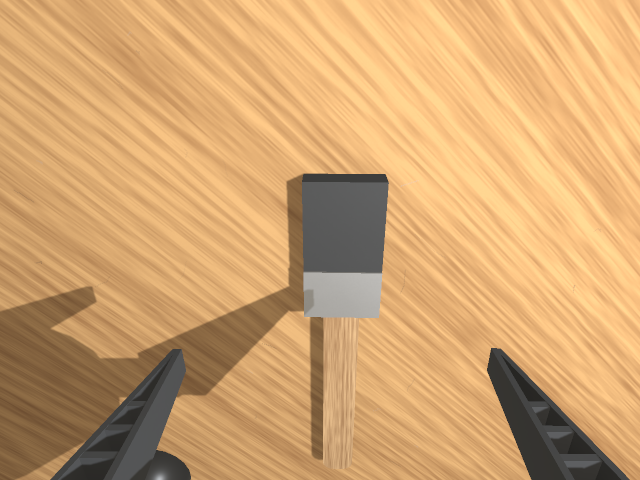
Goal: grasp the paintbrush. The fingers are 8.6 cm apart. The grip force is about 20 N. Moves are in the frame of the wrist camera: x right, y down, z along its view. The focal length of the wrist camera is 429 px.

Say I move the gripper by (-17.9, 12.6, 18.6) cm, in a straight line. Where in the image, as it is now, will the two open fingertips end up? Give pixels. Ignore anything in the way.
(16, 463) and (134, 464)

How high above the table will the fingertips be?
-1.1 cm

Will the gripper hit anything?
Yes

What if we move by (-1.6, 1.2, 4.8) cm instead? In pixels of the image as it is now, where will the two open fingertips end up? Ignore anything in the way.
(183, 355) and (400, 354)

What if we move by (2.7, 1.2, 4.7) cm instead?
(290, 358) and (510, 357)
